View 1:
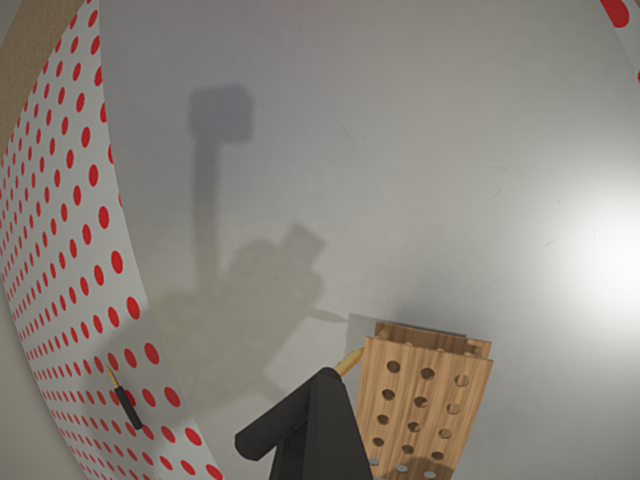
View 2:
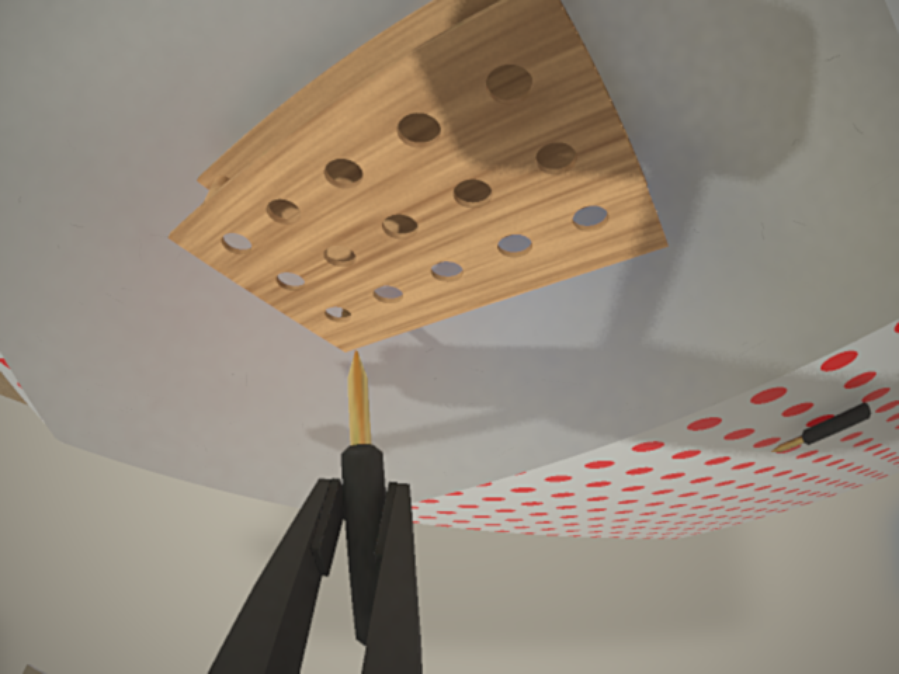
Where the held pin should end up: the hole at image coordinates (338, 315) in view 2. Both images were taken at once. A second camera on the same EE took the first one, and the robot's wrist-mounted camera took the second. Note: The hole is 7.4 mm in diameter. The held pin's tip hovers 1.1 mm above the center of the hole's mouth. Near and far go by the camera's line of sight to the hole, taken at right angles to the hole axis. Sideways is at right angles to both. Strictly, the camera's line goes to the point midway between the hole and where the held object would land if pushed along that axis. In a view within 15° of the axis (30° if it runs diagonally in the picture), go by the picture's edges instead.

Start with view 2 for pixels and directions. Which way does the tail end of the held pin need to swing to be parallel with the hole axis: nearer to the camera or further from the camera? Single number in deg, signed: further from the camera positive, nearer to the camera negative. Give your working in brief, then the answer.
If it were straight, the held pin would be seen about 62° from end-on
It's seen about 66° from end-on
Its tail end leans 66 - 62 = 4° further from the camera, so its tip points nearer to the camera
Final answer: -4

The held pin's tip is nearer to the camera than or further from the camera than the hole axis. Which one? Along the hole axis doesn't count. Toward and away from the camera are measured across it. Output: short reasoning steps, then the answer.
View 2: tip at (356,350), hole at (338,315)
View 1: tip at (364,347), hole at (393,367)
Let g be the gap along the axis, d the offset away from view 2's camera, and s the offset to the right in view 2
s ≈ 6.5 mm
In view 2 it looks 9.2 mm out along the axis: 0.85 g + 0.53 d - 0.02 s = 9.2
In view 1 it looks -16.7 mm across the axis (right is positive): -0.82 d - 0.57 s = -16.7
Solving: g = 1.1 mm, d = 15.8 mm
Final answer: further

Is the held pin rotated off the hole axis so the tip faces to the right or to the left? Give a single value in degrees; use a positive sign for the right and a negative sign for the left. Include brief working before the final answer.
Tip at (356,350)
50 mm back along its center line: (367,527)
If it were straight, that would be at (334,524)
The difference has a component of 33.1 px to the right
At about 3.92 px/mm, that's 33.1 / 3.92 = 8.4 mm
Its tail end leans asin(8.4 / 50) = 10° that way, so its tip points to the left
Final answer: -10
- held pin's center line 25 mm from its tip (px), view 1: (337,372)
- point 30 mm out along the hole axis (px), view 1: (376,401)
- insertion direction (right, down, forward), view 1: [0.42, -0.15, 0.89]
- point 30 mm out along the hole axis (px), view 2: (320,423)
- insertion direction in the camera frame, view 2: [0.04, -0.86, 0.51]
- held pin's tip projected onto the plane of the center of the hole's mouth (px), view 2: (356,347)
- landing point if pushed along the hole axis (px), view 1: (364,346)
